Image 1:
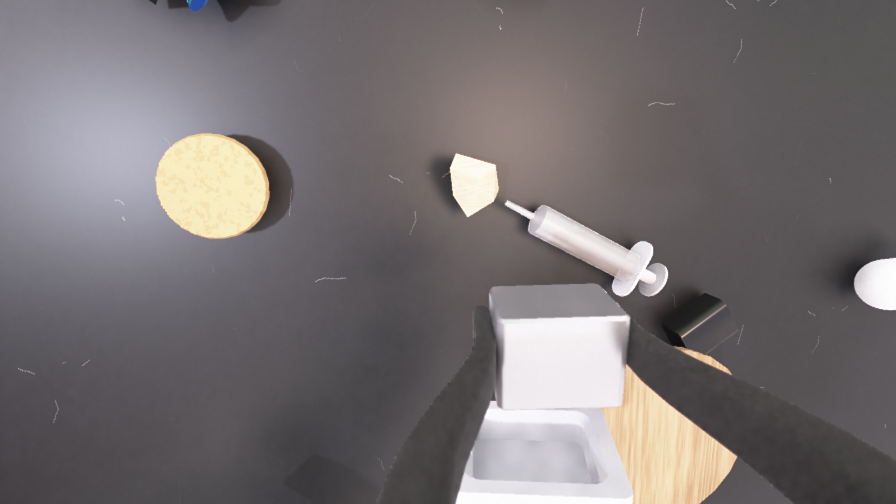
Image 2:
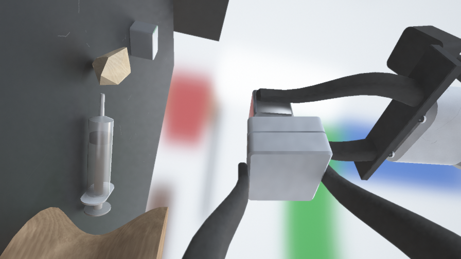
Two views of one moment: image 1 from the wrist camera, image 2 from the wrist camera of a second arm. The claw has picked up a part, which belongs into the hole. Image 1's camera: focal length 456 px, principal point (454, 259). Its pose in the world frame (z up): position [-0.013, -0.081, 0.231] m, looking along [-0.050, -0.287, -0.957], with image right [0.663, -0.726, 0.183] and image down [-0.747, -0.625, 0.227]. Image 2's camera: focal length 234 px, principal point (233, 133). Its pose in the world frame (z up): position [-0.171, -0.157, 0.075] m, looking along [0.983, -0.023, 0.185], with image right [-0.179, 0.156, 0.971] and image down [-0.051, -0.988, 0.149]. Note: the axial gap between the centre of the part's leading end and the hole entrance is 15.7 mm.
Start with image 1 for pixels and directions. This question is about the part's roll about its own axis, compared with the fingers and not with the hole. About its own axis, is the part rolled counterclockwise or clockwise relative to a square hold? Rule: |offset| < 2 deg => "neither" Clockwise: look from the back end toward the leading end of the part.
neither
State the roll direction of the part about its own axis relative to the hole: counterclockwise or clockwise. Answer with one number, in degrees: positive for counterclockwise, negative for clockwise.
5
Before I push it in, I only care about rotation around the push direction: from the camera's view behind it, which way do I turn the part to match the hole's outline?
Clockwise
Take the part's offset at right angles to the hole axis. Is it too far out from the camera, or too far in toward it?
Too far out from the camera, 4.3 mm.
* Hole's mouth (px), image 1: (531, 441)
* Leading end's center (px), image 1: (550, 383)
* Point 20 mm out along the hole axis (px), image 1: (532, 376)
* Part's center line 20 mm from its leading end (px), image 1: (553, 314)
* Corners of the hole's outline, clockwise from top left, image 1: (473, 412), (582, 415), (602, 478), (470, 473)
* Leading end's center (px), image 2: (269, 131)
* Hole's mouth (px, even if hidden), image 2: (279, 145)
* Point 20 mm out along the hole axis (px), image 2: (275, 121)
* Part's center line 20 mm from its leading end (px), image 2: (267, 111)
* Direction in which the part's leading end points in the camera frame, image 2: [-0.02, 0.72, -0.69]
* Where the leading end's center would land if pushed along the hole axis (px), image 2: (272, 150)
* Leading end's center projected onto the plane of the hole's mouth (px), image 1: (548, 433)
